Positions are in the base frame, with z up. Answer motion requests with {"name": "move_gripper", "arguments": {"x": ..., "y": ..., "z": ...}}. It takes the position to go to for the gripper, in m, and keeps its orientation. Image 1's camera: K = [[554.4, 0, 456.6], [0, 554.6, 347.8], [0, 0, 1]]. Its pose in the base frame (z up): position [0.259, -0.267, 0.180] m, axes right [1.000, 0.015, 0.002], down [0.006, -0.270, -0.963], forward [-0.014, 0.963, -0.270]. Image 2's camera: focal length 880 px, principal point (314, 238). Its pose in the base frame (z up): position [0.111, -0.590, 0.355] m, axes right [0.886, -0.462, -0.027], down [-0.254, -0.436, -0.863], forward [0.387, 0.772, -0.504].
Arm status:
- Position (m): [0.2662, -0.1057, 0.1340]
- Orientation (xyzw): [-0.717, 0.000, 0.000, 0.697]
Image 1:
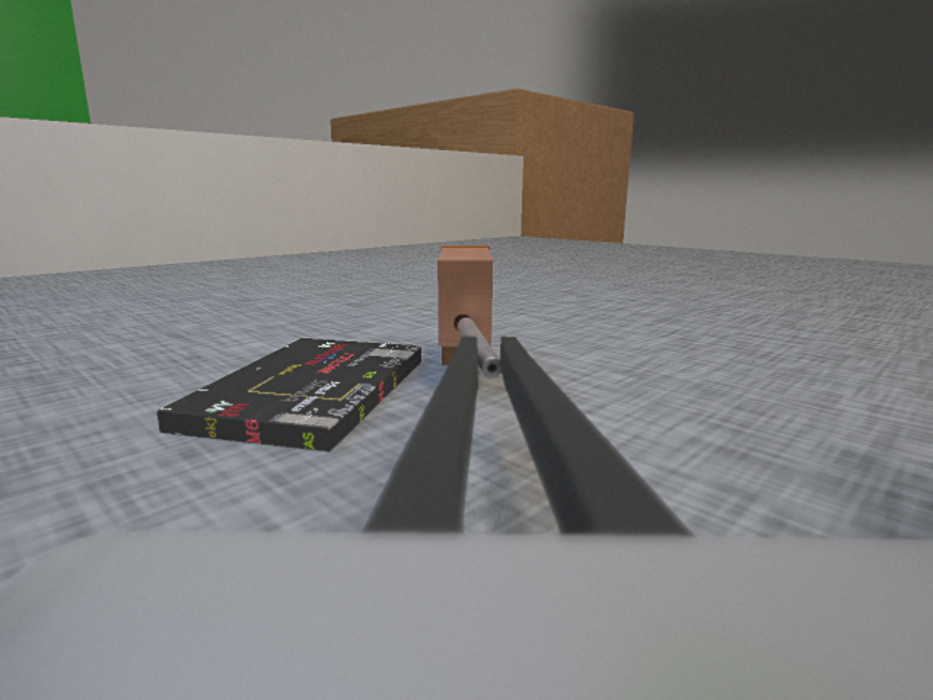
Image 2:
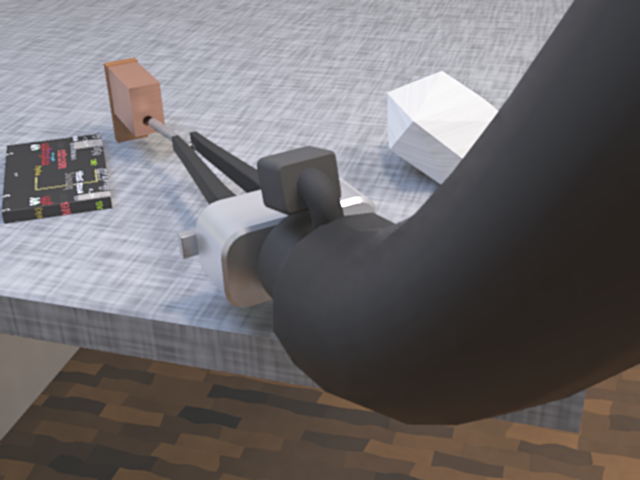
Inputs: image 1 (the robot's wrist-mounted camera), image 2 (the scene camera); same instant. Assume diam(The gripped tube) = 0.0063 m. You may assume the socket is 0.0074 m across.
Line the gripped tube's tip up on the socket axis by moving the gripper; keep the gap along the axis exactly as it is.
{"name": "move_gripper", "arguments": {"x": 0.2650, "y": -0.1057, "z": 0.1335}}
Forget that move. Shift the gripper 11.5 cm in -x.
{"name": "move_gripper", "arguments": {"x": 0.1512, "y": -0.1057, "z": 0.1340}}
